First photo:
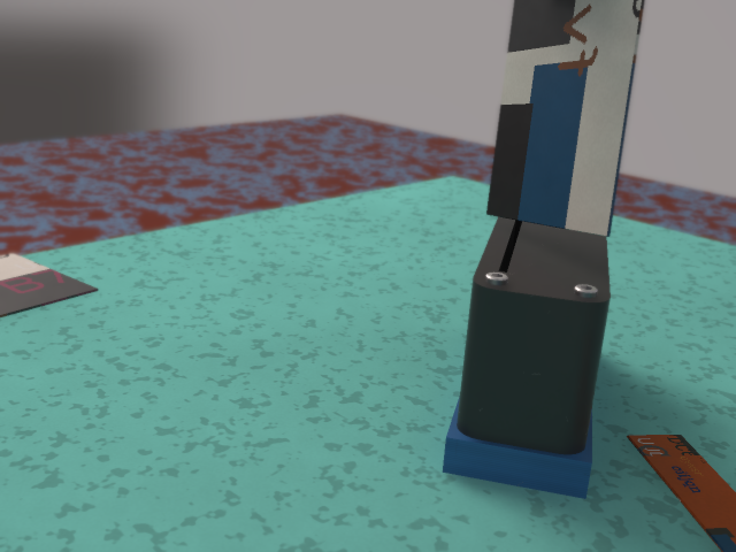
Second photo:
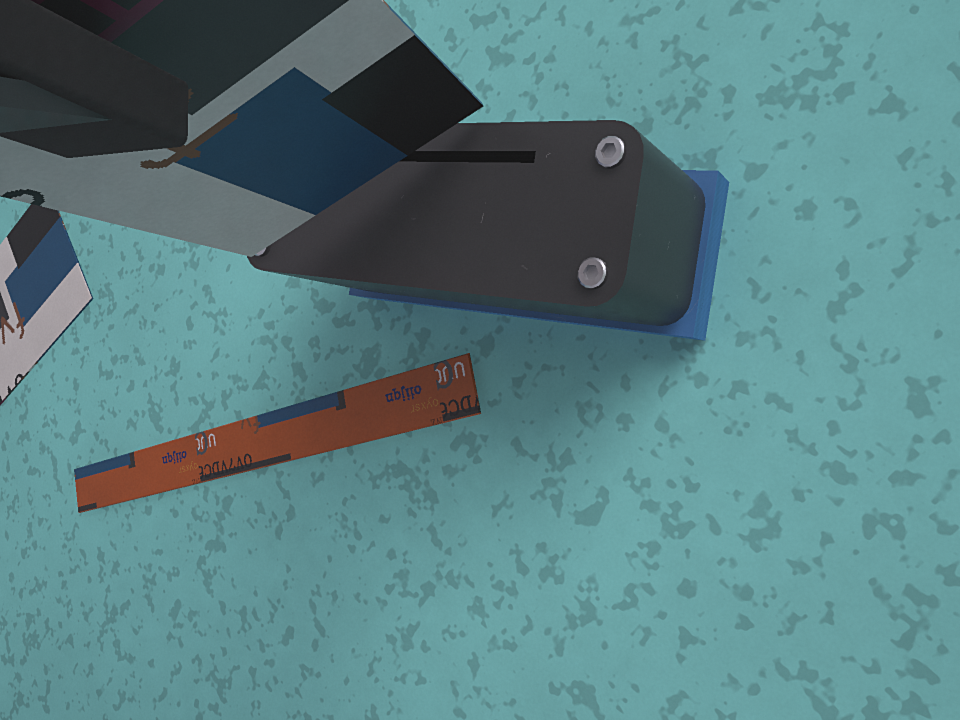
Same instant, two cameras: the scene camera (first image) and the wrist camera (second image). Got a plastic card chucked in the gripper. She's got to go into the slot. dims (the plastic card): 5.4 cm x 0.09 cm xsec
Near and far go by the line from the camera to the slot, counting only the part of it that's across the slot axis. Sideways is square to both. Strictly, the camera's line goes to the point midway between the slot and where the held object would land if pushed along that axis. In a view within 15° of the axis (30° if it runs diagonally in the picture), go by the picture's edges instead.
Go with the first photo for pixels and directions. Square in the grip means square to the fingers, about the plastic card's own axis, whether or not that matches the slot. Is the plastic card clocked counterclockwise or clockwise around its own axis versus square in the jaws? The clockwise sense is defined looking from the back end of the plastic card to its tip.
Counterclockwise

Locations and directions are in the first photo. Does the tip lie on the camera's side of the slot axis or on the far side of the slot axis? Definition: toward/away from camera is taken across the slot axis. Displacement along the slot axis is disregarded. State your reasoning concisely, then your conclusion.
The first photo: tip at (541, 224), slot at (512, 241)
The second photo: tip at (361, 183), slot at (407, 156)
Let g be the gap along the axis, d the offset away from the first photo's camera, and s the offset to the right in the first photo
s ≈ 6.8 mm
In the first photo it looks 5.1 mm out along the axis: 0.96 g + 0.27 d = 5.1
In the second photo it looks 5.9 mm out along the axis: 0.64 g - 0.72 d - 0.28 s = 5.9
Solving: g = 6.7 mm, d = -4.9 mm
Answer: Camera's side

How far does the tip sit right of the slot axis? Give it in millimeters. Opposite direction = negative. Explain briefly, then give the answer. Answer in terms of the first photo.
Tip at (541, 224), slot at (512, 241)
Gap along the axis ≈ 6.7 mm
Pushed straight in, it lands at (537, 249)
Its miss has a component of 26.3 px right
Scale that way ≈ 3.86 px/mm
Offset = 26.3 / 3.86 = 6.8 mm
Answer: 6.8

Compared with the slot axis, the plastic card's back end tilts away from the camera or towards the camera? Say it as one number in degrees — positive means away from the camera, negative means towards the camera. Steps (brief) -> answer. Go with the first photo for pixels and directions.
If it were straight, the plastic card would be seen about 75° from end-on
It's seen about 88° from end-on
Its back end leans 88 - 75 = 13° away from the camera, so its tip points towards the camera
Answer: 13

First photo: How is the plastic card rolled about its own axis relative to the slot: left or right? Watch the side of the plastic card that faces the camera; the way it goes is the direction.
Right
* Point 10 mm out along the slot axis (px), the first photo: (516, 204)
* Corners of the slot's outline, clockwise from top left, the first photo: (516, 216), (523, 217), (507, 272), (498, 270)
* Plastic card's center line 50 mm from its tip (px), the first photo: (568, 26)
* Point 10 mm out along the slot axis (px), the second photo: (374, 141)
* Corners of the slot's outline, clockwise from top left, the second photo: (303, 150), (534, 151), (532, 162), (302, 160)
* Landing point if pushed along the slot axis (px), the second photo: (383, 191)

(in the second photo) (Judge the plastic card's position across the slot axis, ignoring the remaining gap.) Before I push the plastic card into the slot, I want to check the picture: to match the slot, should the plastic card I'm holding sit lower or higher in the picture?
higher

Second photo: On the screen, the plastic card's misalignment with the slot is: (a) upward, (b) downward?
(b) downward
